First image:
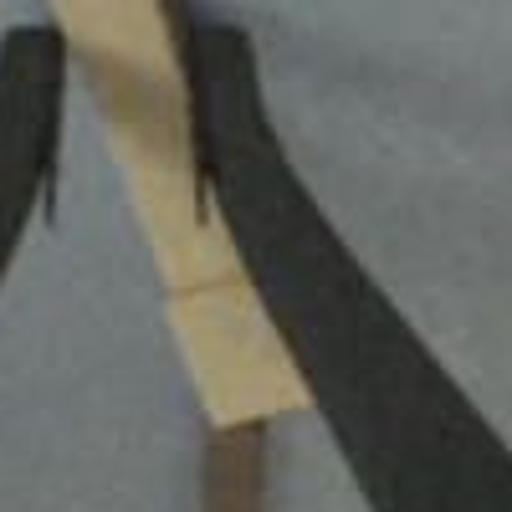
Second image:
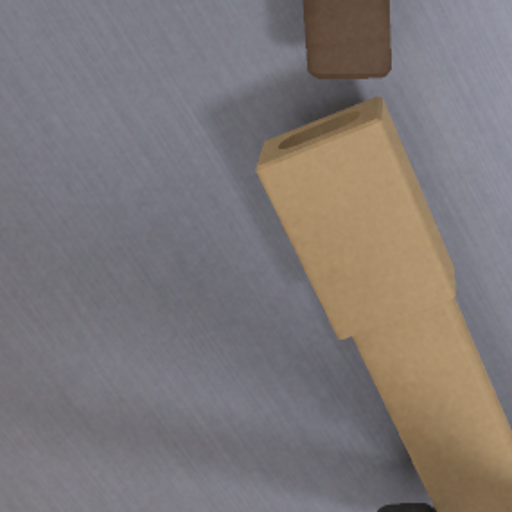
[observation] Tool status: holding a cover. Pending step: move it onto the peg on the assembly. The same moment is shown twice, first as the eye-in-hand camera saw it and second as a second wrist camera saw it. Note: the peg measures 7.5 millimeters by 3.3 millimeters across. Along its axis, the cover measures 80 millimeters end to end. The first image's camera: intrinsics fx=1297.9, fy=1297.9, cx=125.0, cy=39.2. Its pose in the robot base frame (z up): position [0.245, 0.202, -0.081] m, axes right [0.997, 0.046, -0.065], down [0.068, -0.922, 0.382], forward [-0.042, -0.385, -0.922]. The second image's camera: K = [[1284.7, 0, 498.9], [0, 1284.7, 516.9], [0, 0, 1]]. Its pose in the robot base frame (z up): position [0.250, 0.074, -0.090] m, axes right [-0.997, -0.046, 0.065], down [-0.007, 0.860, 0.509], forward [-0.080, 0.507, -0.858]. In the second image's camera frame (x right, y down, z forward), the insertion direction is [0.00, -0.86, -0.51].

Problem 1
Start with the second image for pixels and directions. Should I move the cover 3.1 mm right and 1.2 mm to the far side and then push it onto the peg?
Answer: Not yet. Swing the cover's back end 21.0° left, pivoting on its leading end. Then make that move, and guide it straight on.
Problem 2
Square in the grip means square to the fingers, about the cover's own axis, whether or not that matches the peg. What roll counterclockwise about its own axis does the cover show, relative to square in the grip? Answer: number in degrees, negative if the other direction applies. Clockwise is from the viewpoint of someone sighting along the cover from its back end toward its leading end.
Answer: -3.5
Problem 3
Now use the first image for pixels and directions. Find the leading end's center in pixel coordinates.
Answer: (262, 397)
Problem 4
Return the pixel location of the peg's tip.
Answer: (235, 418)
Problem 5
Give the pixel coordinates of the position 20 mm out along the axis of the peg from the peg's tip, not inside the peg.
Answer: (241, 278)
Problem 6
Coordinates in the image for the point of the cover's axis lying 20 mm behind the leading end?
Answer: (206, 256)
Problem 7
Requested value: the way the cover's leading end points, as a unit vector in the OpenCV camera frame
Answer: [0.35, 0.89, 0.30]
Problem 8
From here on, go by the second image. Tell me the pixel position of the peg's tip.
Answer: (350, 76)
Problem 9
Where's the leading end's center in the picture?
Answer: (318, 130)
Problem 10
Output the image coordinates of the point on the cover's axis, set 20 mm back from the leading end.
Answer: (405, 319)
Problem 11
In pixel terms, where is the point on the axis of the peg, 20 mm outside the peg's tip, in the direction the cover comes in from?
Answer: (361, 288)
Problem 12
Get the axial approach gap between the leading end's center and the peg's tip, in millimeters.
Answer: 4.4
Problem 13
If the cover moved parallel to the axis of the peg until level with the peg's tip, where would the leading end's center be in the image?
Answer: (315, 79)
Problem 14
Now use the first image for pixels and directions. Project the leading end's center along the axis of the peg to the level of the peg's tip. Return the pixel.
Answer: (260, 427)
